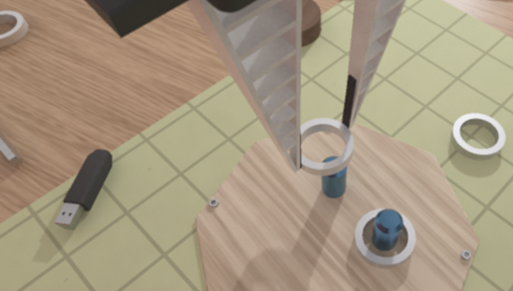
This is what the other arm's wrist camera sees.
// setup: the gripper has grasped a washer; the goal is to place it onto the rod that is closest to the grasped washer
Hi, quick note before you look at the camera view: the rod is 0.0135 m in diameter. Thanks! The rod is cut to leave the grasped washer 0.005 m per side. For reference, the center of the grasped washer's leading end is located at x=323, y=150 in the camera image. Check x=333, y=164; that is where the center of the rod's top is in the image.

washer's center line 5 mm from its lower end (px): x=322, y=144
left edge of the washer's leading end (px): x=292, y=151
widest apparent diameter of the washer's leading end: 61 px
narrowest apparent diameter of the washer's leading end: 50 px
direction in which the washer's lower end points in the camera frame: [0.02, 0.48, 0.88]
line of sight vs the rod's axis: 34°
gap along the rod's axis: 0.3 cm
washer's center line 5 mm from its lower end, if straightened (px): x=322, y=144
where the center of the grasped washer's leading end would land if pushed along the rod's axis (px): x=323, y=153
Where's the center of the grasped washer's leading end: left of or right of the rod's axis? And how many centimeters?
0.5 cm left
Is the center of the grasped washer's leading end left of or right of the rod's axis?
left
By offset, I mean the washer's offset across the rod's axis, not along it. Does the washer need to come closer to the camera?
Yes.
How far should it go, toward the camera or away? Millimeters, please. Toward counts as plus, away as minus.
+7 mm
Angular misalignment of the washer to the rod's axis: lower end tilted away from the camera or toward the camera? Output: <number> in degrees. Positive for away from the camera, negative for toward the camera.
1
